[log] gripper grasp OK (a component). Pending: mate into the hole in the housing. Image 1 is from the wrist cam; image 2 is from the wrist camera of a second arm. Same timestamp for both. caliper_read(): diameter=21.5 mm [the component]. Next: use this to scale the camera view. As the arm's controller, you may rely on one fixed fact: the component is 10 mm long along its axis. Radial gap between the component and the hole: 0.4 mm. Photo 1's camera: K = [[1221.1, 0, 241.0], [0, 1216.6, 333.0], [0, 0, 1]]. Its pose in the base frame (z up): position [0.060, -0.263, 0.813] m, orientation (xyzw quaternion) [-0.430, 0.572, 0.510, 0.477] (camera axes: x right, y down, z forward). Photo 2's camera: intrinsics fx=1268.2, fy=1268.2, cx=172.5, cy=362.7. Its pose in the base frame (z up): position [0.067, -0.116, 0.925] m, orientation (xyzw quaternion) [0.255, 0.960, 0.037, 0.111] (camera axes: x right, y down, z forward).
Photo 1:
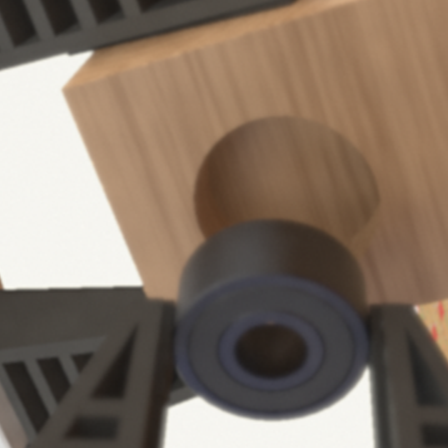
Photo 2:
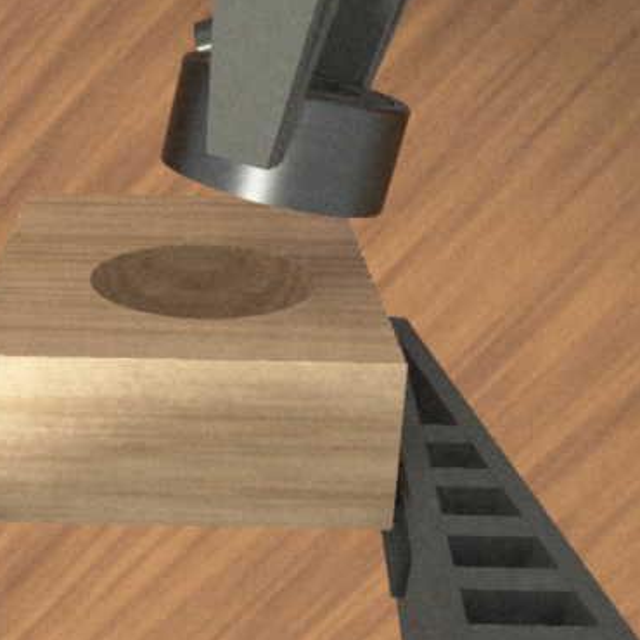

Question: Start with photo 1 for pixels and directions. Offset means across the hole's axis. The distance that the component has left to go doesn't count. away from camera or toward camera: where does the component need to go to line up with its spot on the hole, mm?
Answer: toward camera, 6.5 mm
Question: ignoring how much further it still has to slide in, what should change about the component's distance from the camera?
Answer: make it closer
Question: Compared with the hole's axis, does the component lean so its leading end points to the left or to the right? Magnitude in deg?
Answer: left, 9°
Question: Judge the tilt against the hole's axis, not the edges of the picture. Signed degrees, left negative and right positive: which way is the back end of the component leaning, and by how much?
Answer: +9°
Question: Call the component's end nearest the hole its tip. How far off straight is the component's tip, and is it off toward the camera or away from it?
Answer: 8°, toward the camera
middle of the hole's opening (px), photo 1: (285, 205)
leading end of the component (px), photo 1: (272, 296)
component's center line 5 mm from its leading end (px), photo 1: (271, 324)
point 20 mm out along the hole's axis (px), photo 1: (262, 282)
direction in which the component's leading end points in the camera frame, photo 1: [0.03, -0.64, 0.77]
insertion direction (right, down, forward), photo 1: [0.15, -0.49, 0.86]
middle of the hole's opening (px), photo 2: (202, 278)
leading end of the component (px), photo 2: (271, 182)
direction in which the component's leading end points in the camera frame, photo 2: [-0.22, 0.92, 0.33]
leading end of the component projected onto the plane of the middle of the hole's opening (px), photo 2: (266, 288)
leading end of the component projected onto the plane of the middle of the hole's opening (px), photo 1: (283, 255)
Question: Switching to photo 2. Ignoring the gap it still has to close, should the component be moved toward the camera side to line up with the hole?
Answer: No
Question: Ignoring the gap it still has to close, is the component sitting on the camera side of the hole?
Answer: Yes
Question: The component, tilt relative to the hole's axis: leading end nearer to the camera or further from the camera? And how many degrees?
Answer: nearer, 4°
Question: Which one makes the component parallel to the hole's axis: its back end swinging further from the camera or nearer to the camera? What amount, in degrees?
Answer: nearer, 4°
